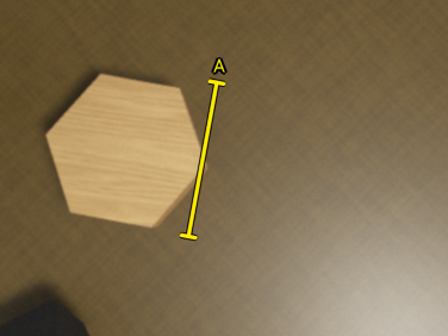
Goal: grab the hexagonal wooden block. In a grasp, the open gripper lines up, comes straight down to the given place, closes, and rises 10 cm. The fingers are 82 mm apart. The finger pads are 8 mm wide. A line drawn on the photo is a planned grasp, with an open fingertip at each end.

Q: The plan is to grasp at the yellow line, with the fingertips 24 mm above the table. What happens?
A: It slips out as the fingers close.
